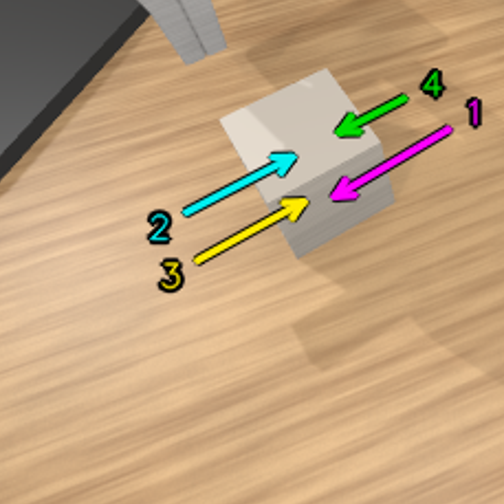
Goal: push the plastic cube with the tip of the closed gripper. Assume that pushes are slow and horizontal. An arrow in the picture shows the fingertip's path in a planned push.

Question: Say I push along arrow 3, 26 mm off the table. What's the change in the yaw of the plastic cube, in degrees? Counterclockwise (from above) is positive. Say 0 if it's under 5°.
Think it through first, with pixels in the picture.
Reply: The push goes from (197, 260) to (303, 201).
In the picture, it goes mostly right.
The center of mass is at (311, 163). Projected to the push's height, it's at (308, 153).
The push's line passes below the center of mass.
Pushing right, below the center of mass, turns it counterclockwise.
Answer: 19
